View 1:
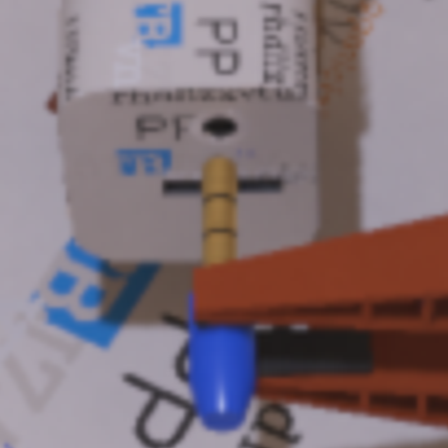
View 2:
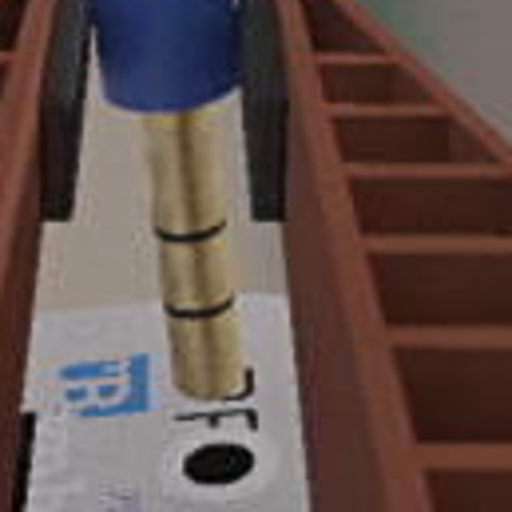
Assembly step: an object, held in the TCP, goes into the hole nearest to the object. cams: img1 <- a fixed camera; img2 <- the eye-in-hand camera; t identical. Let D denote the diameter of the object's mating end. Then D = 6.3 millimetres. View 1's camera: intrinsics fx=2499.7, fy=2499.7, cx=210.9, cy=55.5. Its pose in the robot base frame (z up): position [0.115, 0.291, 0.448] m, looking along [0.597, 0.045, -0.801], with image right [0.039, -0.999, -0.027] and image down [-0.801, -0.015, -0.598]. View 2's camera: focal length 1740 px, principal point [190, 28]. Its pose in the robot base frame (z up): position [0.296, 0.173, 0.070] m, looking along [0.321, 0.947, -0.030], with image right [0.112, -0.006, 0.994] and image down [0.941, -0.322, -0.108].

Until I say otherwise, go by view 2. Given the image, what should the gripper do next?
It's lined up and straight, so push it straight in.
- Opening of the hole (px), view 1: [219, 127]
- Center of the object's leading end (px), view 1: [219, 162]
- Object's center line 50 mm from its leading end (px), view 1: [222, 399]
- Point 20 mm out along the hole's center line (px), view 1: [220, 216]
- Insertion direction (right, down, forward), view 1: [-0.01, -0.80, 0.60]
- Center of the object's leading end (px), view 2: [209, 388]
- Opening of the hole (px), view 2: [218, 464]
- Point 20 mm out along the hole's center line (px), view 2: [194, 273]
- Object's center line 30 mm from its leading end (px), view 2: [171, 83]
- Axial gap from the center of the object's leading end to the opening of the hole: 8.1 mm
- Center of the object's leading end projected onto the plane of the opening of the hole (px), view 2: [219, 463]
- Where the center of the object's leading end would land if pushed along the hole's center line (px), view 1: [219, 126]
